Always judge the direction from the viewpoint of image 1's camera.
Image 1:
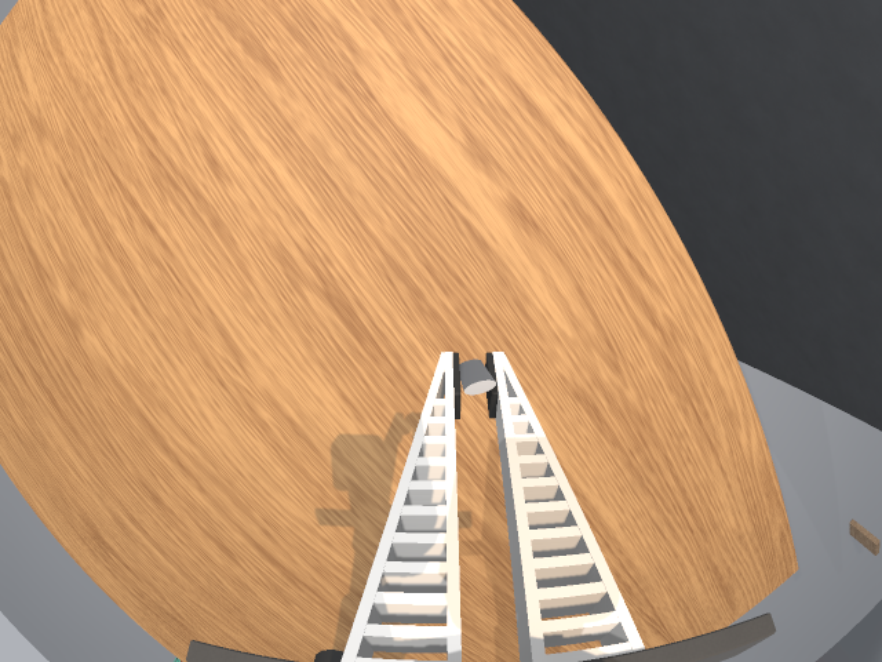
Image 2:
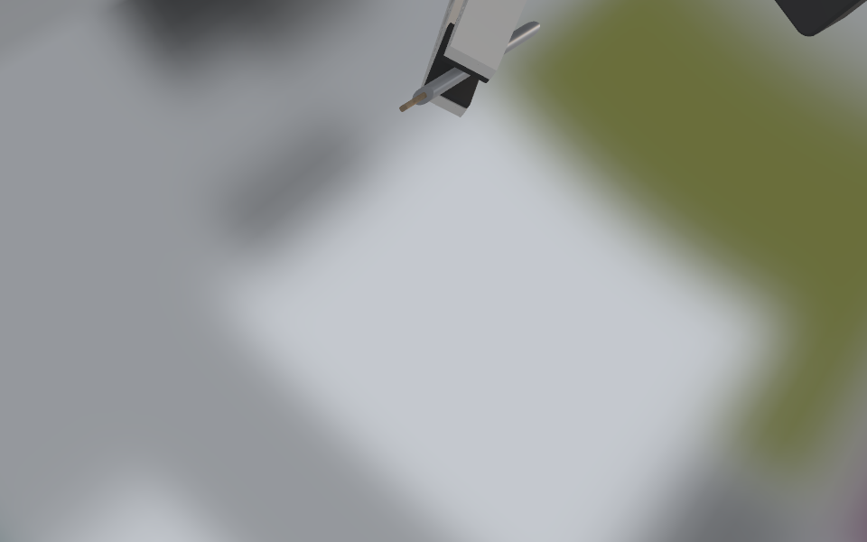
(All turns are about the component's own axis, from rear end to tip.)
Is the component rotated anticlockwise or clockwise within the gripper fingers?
Anticlockwise
